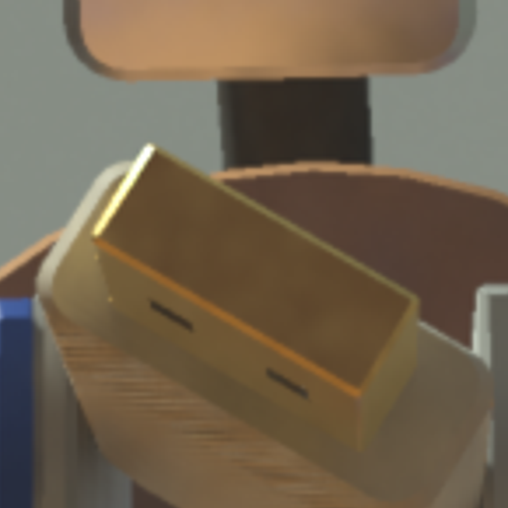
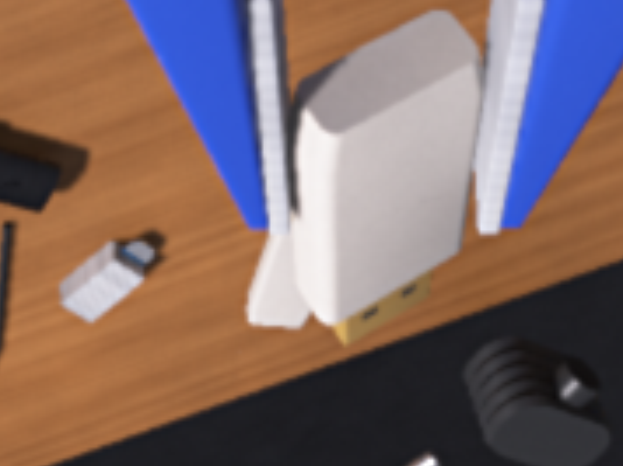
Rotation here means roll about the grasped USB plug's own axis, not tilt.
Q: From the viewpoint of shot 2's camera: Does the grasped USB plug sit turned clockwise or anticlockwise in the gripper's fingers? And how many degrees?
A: Anticlockwise, 32°
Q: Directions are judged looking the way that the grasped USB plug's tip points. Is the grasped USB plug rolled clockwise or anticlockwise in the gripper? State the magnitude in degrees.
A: Anticlockwise, 32°
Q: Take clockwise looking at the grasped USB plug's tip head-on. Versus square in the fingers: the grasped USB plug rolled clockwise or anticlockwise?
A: Clockwise
